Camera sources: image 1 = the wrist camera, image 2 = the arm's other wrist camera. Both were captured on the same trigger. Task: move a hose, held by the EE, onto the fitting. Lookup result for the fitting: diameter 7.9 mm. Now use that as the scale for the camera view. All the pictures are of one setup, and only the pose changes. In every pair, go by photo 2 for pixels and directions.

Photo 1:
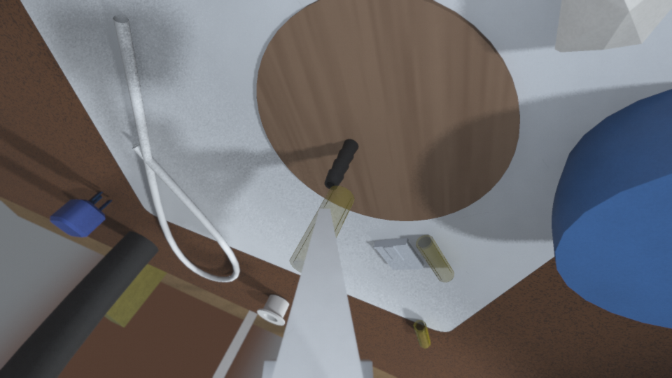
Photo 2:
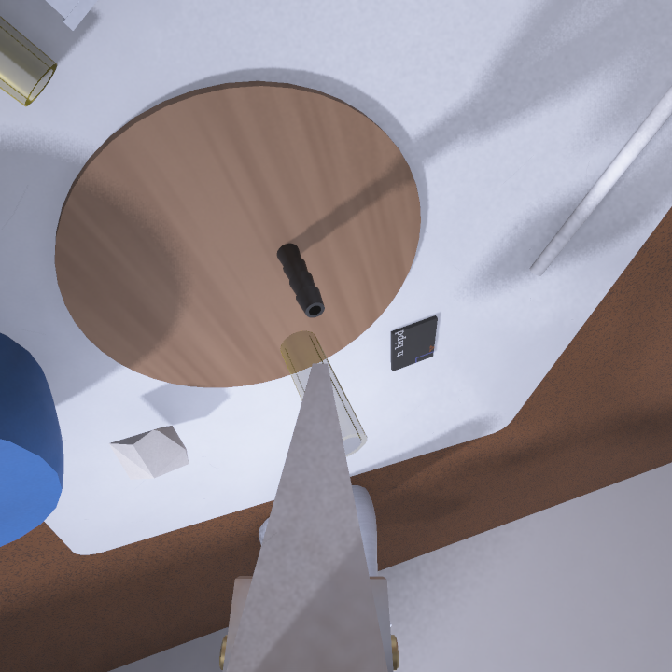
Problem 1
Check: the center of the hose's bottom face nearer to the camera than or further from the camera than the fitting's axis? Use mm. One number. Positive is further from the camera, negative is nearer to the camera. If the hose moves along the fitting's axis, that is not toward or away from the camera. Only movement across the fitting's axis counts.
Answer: 2.4

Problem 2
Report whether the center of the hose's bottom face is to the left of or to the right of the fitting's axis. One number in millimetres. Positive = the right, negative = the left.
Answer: -8.6
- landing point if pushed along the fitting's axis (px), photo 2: [291, 326]
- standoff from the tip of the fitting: 7.4 mm

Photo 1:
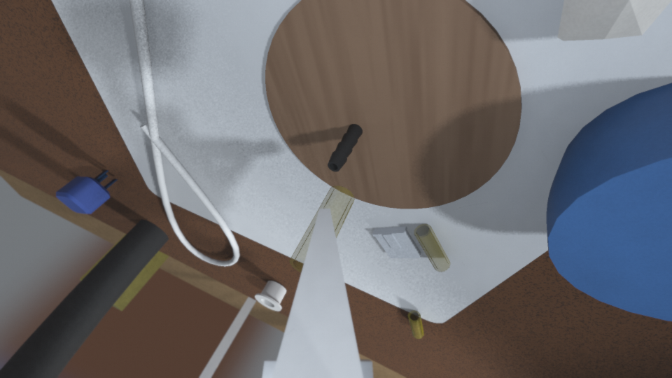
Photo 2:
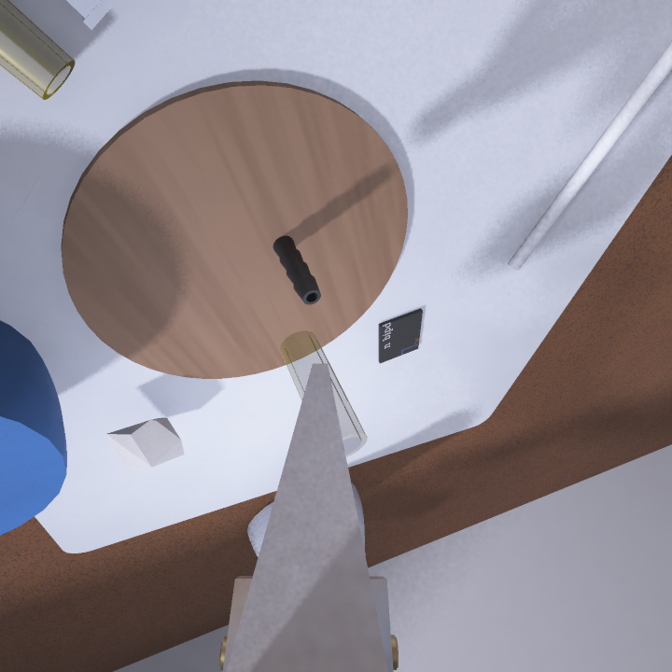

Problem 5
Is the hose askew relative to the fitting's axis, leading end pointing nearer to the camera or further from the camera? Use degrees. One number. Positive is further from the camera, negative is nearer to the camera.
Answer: 0

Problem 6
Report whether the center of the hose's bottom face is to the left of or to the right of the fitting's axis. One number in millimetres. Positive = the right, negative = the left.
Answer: -10.2
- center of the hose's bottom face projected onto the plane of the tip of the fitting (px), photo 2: [282, 309]
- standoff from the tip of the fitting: 15.6 mm
